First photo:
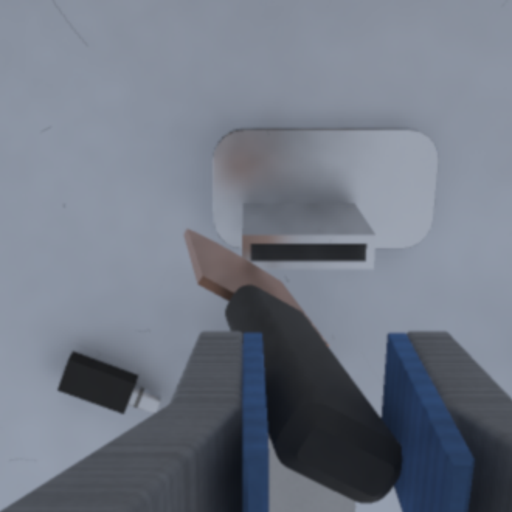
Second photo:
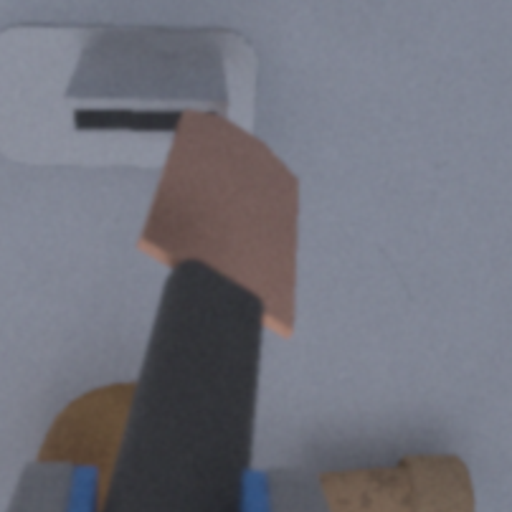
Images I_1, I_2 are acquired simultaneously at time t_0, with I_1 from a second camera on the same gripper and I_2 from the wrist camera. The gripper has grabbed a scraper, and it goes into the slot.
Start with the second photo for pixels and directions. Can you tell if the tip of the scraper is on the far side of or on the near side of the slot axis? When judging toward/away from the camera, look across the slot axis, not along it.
far side

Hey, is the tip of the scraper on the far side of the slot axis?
yes

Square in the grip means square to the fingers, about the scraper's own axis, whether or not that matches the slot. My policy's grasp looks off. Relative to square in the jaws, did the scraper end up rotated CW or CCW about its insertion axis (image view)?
CW

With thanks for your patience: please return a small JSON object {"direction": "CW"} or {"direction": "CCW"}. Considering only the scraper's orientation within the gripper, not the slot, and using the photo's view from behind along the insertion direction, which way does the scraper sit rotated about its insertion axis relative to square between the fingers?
{"direction": "CW"}

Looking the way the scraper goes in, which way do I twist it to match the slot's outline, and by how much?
Counterclockwise, 31.1°

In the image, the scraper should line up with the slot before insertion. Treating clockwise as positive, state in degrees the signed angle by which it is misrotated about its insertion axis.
+31.1°

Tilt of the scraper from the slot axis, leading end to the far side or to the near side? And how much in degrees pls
near side, 3.6°

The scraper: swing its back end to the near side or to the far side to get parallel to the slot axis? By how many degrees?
near side, 3.6°

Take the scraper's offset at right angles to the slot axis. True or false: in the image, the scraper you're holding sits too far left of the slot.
False
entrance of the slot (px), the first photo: [308, 252]
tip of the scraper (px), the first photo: [229, 252]
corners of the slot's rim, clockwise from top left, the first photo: [250, 243], [366, 243], [365, 261], [250, 261]
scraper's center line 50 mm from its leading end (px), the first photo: [258, 303]
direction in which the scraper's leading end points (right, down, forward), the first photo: [-0.12, -0.30, 0.94]
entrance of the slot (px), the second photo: [145, 120]
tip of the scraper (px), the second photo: [243, 131]
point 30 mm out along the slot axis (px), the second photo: [138, 175]
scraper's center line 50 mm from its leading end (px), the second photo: [221, 259]
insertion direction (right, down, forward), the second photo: [0.02, -0.40, 0.92]
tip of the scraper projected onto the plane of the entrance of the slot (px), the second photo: [242, 126]
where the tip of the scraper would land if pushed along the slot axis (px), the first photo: [230, 249]
